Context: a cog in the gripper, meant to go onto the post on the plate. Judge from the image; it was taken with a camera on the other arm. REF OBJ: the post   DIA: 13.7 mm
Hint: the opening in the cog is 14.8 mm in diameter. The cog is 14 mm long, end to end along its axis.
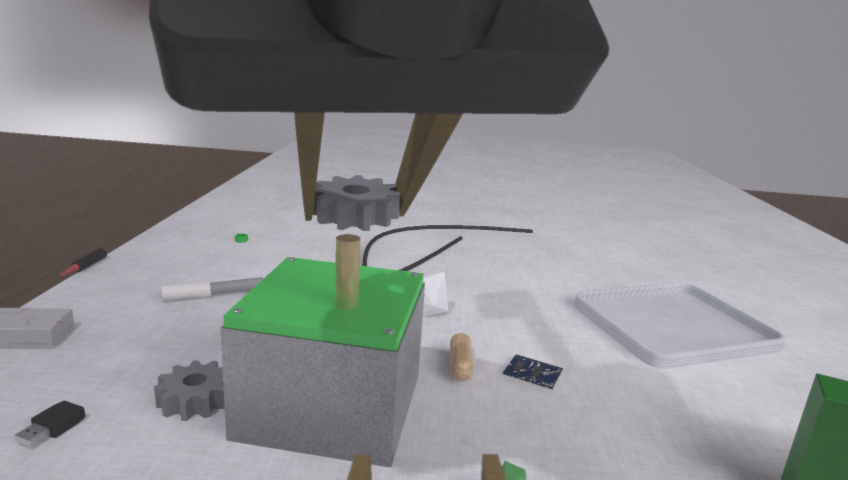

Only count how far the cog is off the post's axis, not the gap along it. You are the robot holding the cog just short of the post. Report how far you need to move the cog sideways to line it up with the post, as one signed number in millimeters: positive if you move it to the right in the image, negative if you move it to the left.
-4 mm

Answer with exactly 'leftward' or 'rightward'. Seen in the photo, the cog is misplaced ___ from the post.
rightward

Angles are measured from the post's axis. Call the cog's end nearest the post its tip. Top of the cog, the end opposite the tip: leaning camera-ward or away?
Camera-ward

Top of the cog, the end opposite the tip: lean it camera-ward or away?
Away

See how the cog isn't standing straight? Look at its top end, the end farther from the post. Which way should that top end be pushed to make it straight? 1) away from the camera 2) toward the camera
1

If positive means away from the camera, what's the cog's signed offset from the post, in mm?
-3 mm

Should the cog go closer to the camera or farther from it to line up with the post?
Farther
